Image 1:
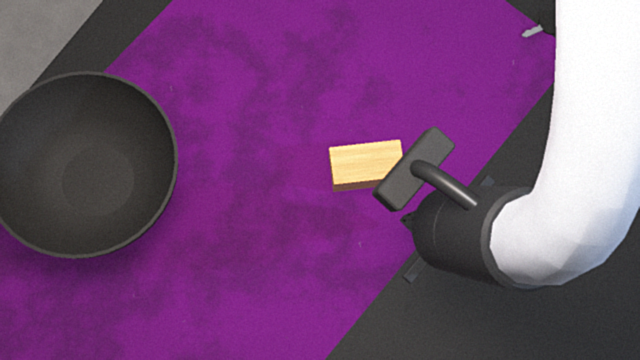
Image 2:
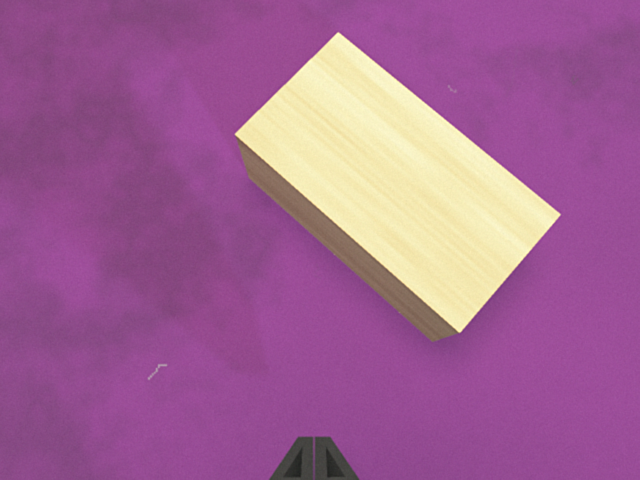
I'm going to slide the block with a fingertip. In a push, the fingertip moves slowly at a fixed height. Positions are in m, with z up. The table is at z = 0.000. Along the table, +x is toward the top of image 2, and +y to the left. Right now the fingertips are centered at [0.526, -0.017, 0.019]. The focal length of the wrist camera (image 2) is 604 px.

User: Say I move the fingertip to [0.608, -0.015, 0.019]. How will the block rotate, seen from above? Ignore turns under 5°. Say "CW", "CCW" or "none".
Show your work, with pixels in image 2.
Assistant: The push goes from [314, 460] to [306, 113].
In image 2, it goes mostly up.
The center of mass is at [387, 194]. Projected to the push's height, it's at [389, 189].
The push's line passes left of the center of mass.
Pushing up, left of the center of mass, turns it clockwise.
Answer: CW
